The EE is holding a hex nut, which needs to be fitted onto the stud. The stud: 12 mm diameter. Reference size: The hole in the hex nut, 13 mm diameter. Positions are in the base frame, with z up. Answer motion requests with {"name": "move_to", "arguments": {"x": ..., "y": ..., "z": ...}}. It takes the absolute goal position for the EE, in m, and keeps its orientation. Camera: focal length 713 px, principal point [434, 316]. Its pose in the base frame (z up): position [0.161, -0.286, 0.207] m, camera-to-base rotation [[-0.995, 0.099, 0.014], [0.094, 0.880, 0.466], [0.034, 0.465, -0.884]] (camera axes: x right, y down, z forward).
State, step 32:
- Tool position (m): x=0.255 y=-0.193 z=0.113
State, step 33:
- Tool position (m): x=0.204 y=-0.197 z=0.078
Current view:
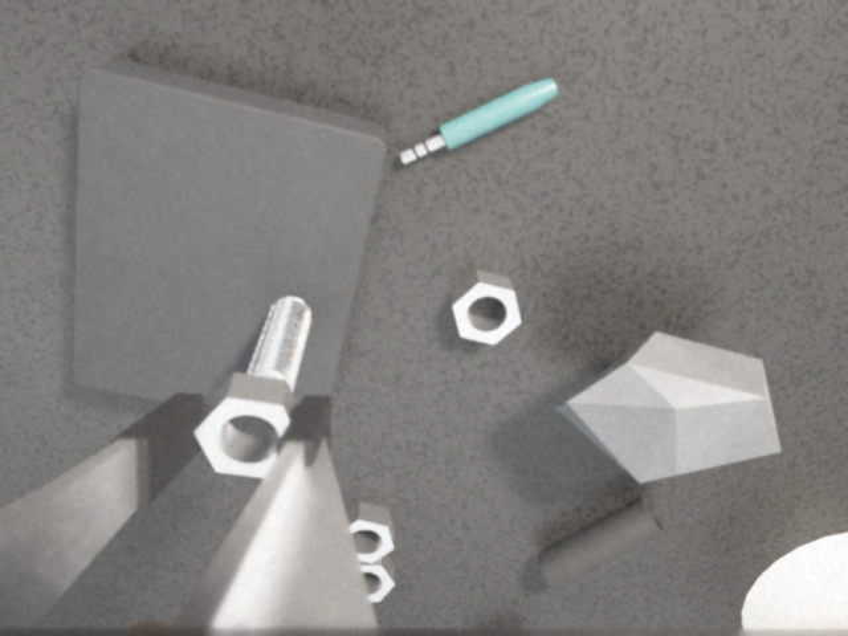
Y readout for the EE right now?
-0.197 m

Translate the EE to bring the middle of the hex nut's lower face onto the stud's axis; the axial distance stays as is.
{"name": "move_to", "arguments": {"x": 0.205, "y": -0.192, "z": 0.078}}
